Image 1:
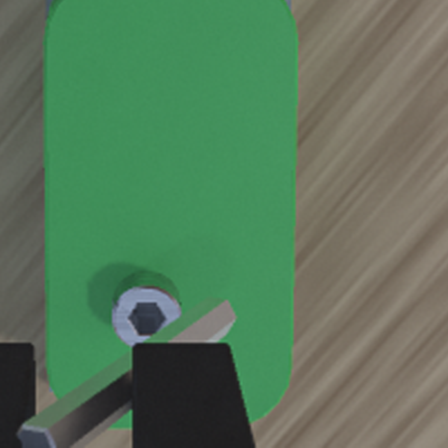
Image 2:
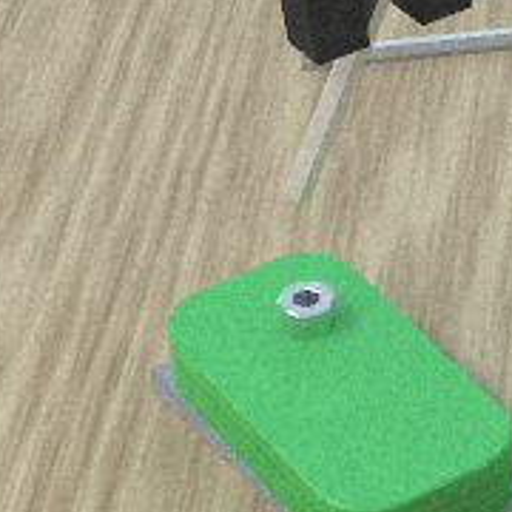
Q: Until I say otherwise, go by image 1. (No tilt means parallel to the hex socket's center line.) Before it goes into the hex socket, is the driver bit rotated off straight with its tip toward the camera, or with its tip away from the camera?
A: It's rotated with its tip away from the camera.

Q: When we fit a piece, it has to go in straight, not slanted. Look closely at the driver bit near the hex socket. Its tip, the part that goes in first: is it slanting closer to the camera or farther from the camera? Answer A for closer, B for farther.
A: B

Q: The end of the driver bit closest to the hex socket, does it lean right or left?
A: It leans right.

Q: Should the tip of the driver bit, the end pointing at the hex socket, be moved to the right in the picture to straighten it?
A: No

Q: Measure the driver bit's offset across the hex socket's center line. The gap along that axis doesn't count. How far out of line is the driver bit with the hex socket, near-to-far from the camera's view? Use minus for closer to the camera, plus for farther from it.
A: -15 mm

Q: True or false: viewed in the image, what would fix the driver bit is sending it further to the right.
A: False

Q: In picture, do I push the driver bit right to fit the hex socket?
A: No

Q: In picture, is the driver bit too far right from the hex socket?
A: Yes
